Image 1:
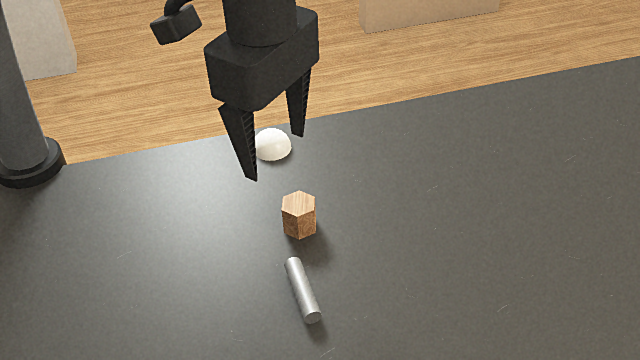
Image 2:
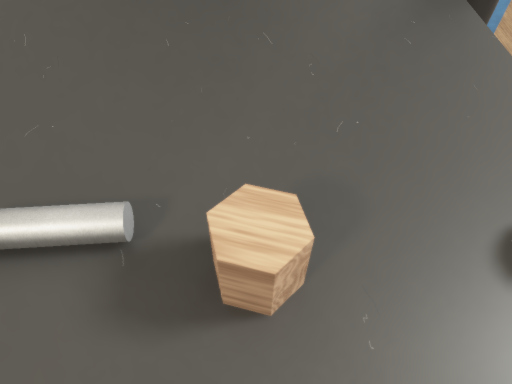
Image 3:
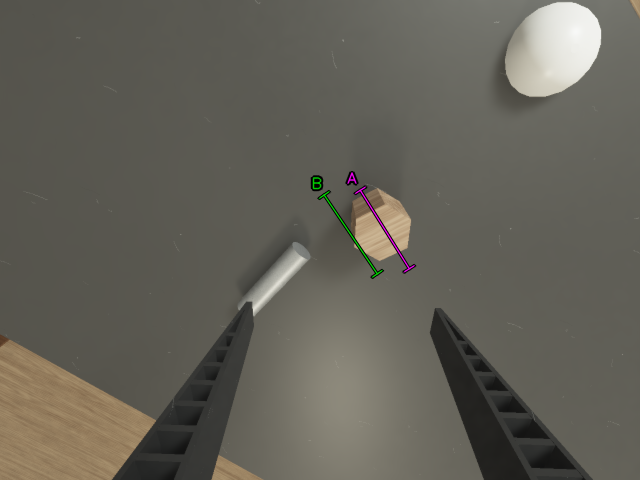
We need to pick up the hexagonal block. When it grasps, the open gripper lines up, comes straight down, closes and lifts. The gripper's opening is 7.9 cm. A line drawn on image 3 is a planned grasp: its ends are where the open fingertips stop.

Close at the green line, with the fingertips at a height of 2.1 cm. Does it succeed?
No

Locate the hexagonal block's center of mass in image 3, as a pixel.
(378, 223)
